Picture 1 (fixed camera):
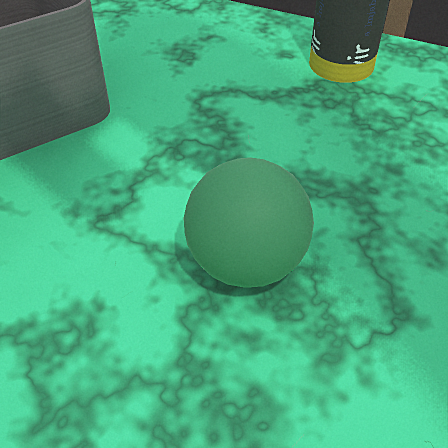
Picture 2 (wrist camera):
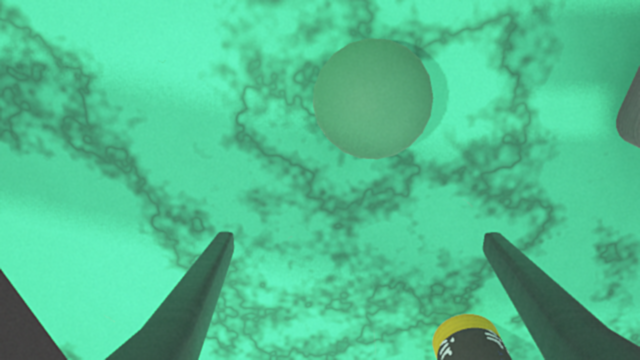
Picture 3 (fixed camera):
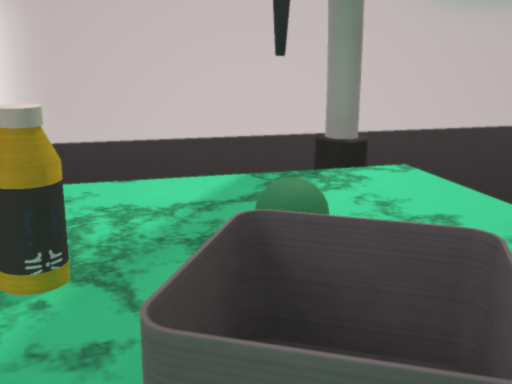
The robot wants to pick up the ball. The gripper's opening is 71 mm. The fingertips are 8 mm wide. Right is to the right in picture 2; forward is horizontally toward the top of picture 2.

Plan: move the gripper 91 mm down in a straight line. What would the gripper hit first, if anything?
Nothing
